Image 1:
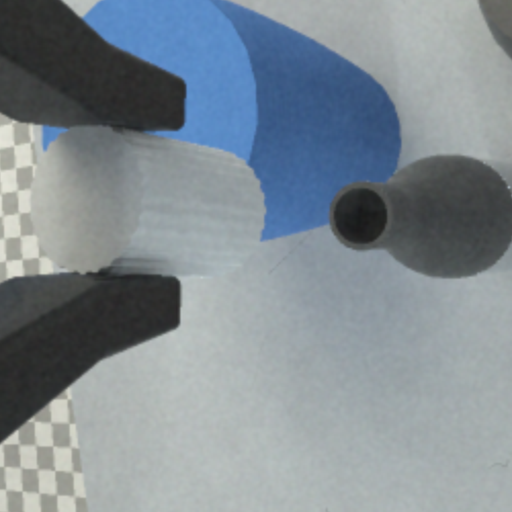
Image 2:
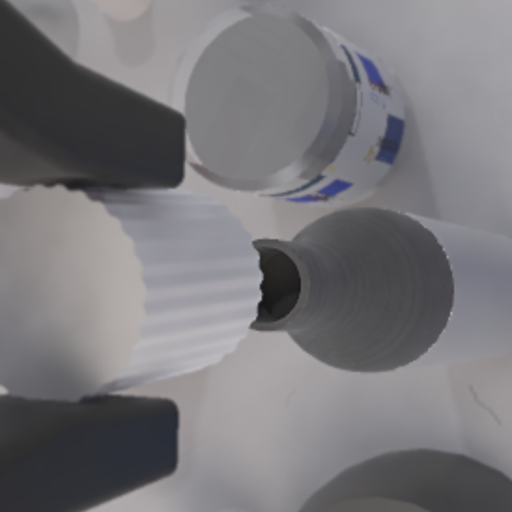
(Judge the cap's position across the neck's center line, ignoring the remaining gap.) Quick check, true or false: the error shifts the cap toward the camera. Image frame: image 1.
False

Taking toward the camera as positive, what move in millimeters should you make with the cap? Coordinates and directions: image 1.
6 mm

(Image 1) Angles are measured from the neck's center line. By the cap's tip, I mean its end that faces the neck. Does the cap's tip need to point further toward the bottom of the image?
No

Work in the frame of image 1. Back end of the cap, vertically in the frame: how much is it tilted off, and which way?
3.7°, up
